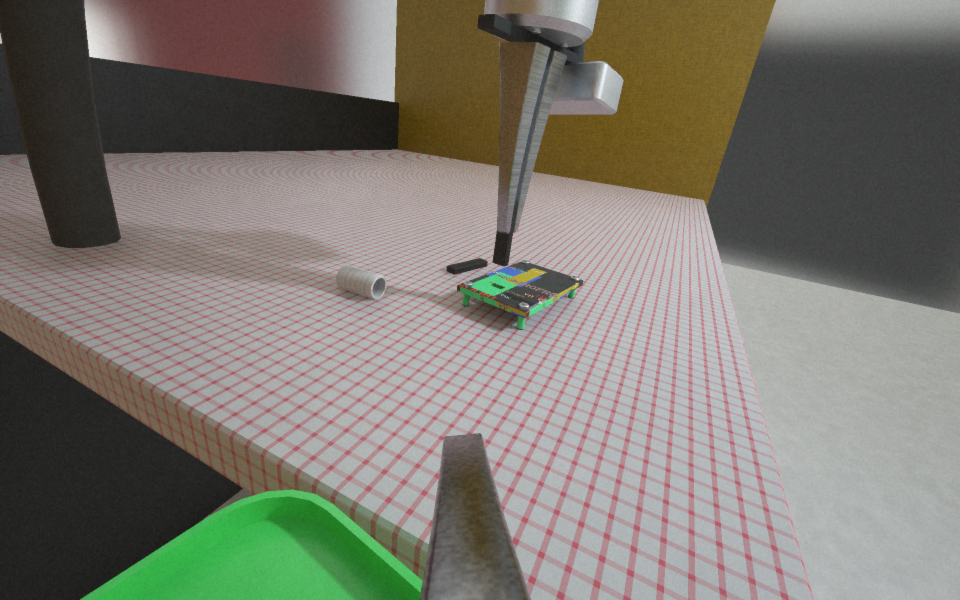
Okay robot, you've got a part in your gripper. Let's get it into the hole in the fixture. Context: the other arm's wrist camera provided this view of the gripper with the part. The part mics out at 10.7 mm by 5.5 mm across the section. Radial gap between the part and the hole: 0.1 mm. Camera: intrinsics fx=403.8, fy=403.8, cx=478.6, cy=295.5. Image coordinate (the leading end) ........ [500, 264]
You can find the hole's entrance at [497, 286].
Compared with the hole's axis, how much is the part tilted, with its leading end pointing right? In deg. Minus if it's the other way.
0

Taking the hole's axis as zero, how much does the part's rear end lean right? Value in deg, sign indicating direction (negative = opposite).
0

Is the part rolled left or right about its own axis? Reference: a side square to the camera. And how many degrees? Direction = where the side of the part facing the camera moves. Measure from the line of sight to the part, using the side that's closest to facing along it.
Can't tell exactly from this view: probably between 58 degrees left and 27 degrees left. A closer look or another angle would help.

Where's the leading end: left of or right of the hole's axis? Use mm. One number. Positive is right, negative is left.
0.0

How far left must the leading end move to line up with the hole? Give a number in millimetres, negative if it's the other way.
0.0

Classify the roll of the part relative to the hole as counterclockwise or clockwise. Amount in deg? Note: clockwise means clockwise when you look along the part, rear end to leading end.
Hard to tell from this view: probably between 27 degrees clockwise and 4 degrees counterclockwise. I'd look again from closer, or from another side.

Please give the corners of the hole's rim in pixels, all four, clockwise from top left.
[488, 284], [493, 282], [505, 287], [501, 289]

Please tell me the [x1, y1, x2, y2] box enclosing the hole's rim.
[488, 282, 505, 289]

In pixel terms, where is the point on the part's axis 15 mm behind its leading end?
[503, 244]

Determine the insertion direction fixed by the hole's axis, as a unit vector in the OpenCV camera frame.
[-0.11, 0.91, 0.40]

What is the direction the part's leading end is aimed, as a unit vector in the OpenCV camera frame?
[-0.12, 0.91, 0.39]

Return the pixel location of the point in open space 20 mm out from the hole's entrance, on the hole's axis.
[500, 260]

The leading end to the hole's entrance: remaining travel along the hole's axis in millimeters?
17.0 mm

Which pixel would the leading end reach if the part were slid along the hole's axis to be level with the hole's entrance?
[497, 286]

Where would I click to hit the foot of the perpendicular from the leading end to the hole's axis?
[500, 264]
